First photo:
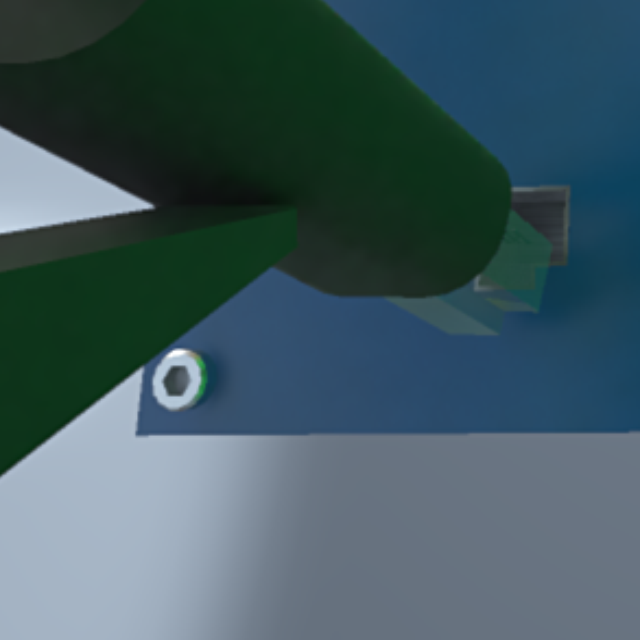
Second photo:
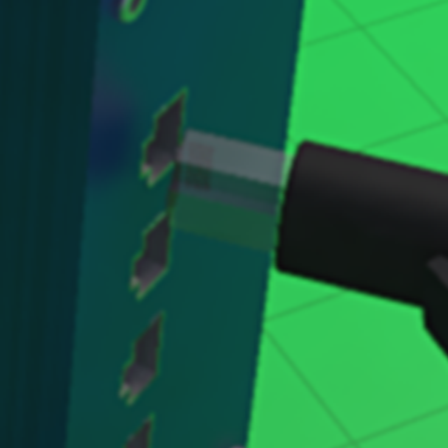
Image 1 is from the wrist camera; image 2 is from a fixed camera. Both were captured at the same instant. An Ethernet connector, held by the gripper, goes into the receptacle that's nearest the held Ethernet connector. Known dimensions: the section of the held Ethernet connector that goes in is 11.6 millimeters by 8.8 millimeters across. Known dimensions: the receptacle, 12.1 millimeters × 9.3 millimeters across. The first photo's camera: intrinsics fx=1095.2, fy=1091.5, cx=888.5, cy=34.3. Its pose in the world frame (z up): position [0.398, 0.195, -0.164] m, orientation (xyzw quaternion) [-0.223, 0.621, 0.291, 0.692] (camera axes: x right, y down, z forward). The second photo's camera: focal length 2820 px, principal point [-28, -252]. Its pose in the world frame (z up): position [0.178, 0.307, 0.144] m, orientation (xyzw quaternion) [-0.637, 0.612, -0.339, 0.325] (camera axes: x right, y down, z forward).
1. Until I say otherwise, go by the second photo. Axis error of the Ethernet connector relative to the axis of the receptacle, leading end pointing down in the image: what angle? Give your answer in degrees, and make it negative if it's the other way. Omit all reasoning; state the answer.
13.0

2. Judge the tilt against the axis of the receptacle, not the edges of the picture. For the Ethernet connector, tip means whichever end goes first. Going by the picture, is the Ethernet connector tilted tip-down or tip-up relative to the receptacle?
tip-down

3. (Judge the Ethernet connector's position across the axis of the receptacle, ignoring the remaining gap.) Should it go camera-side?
No.

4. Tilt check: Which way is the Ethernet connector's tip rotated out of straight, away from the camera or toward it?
The tip is rotated 12.8° toward the camera.

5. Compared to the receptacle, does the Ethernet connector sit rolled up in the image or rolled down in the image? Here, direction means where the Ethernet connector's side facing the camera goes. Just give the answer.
up

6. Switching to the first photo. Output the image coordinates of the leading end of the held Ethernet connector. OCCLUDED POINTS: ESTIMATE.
[489, 277]

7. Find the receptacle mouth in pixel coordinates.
[507, 227]

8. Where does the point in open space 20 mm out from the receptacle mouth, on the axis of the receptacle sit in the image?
[394, 218]

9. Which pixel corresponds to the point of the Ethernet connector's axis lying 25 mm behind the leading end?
[341, 176]

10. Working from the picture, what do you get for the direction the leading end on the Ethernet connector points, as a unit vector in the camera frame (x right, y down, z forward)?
[0.14, 0.50, 0.85]

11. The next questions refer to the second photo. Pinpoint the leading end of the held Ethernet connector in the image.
[176, 178]

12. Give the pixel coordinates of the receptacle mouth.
[166, 137]

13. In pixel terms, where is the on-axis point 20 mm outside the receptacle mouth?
[294, 201]

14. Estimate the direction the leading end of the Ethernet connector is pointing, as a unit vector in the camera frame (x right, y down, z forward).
[-0.95, -0.20, 0.24]

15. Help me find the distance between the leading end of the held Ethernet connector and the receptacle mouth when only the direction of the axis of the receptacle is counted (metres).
0.0049

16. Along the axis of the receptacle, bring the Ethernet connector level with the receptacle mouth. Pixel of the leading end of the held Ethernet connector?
[145, 162]

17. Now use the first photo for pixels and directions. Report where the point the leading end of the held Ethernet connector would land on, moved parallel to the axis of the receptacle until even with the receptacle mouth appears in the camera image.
[513, 277]

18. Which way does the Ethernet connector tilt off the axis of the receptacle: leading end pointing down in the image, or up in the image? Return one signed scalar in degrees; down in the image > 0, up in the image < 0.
18.1
